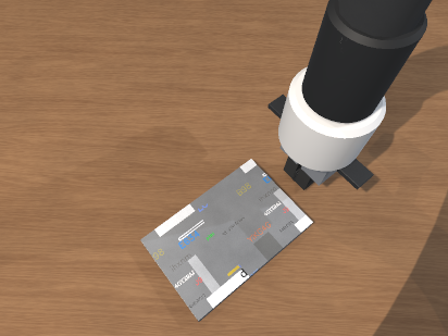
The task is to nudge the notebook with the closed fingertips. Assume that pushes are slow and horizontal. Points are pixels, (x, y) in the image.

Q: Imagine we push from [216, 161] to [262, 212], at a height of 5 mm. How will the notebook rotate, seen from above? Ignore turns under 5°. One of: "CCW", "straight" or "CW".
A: CW
